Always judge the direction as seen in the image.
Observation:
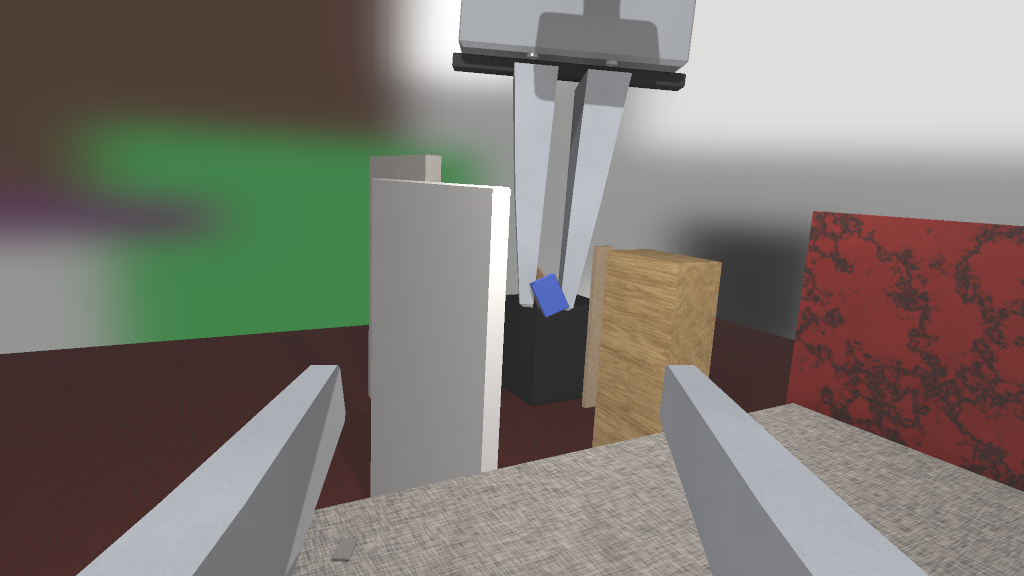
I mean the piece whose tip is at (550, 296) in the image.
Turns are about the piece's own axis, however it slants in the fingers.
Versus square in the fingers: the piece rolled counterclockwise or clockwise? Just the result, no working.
Counterclockwise
